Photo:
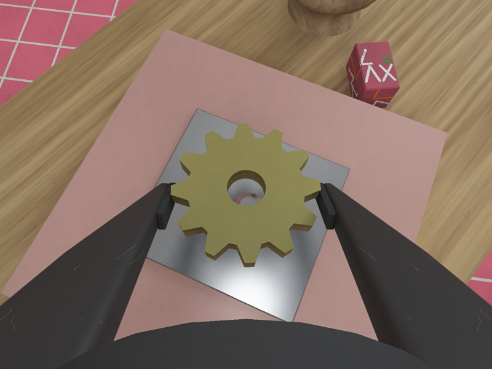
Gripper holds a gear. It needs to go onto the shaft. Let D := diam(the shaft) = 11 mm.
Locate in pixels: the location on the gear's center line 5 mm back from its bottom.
[246, 190]

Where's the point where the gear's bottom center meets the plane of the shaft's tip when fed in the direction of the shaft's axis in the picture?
[245, 201]

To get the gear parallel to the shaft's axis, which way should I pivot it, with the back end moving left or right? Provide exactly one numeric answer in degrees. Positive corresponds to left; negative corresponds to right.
1.5

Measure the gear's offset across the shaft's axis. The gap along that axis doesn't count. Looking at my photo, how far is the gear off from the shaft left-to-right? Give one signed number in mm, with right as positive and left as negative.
-1.2 mm

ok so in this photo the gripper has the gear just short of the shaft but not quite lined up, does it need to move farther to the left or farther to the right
farther to the right

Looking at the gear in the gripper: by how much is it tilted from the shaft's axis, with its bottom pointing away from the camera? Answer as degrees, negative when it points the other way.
-4.7

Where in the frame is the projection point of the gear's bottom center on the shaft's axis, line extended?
[249, 199]

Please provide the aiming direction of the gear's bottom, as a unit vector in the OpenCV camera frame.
[-0.03, 0.39, 0.92]

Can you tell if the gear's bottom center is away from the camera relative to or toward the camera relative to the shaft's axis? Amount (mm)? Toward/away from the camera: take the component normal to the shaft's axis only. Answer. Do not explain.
Away, 1.4 mm

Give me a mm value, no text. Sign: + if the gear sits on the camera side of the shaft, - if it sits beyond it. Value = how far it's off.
-1.4

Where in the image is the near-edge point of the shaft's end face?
[248, 214]

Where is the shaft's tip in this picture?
[249, 205]

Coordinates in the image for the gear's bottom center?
[245, 195]

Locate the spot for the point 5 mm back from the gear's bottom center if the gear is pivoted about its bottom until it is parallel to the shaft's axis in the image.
[245, 191]
